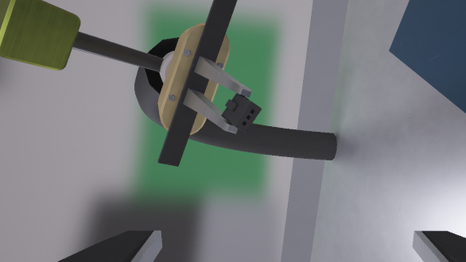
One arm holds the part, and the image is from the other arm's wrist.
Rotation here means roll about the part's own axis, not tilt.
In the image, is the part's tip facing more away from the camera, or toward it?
Toward
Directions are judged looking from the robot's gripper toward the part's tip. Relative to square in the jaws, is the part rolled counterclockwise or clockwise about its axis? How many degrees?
15 deg counterclockwise
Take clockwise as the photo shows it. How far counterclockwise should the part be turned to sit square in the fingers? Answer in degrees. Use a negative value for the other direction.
15
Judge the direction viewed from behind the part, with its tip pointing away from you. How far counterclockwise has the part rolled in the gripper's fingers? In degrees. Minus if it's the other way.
15
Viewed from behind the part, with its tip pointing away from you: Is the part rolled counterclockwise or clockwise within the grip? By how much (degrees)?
15 deg counterclockwise
